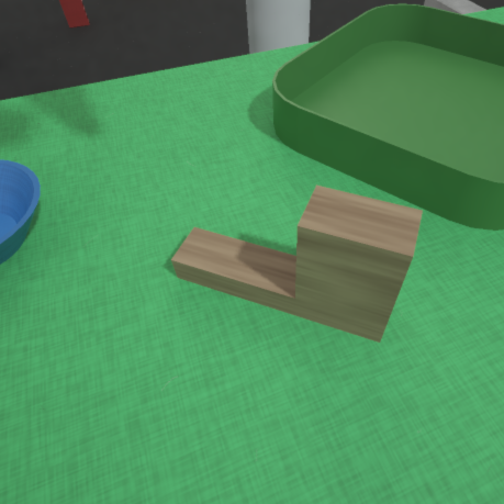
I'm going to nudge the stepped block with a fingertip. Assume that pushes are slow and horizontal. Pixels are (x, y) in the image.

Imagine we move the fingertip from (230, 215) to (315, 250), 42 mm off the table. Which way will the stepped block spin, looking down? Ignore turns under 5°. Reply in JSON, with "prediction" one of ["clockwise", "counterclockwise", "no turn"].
{"prediction": "no turn"}
